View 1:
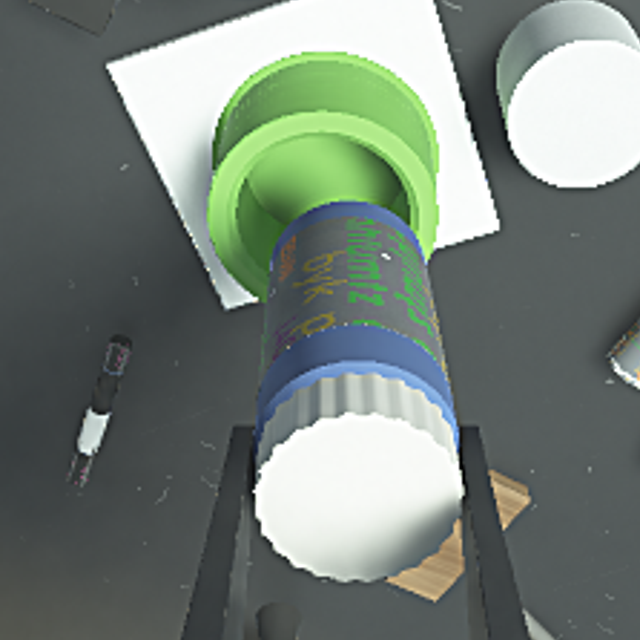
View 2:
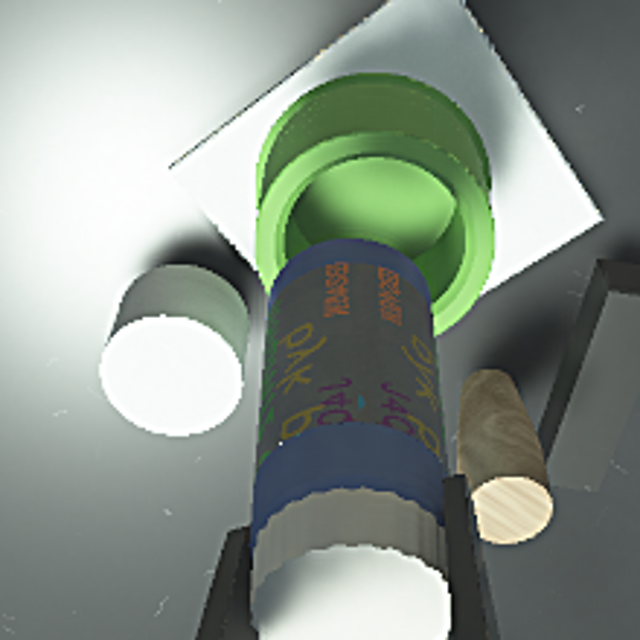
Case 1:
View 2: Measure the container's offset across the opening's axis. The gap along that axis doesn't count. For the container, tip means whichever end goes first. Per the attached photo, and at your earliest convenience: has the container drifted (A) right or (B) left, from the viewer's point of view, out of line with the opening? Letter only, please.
B
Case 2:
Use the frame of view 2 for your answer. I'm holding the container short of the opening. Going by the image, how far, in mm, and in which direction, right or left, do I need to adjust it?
5.8 mm, right
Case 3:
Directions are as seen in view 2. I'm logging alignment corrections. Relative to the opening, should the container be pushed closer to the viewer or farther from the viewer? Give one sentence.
It should be pushed closer to the viewer.
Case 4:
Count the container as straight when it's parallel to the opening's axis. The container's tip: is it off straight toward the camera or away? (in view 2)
Toward, by 6°.
